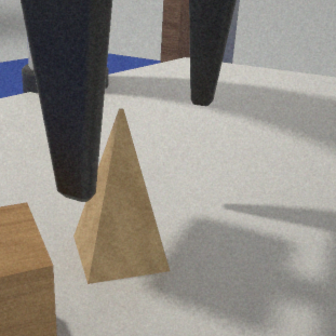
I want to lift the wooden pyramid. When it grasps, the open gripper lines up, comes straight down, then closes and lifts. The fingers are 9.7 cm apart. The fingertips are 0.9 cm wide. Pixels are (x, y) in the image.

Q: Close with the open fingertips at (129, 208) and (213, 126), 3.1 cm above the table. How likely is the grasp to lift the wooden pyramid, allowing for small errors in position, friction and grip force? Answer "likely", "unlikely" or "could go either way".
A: unlikely
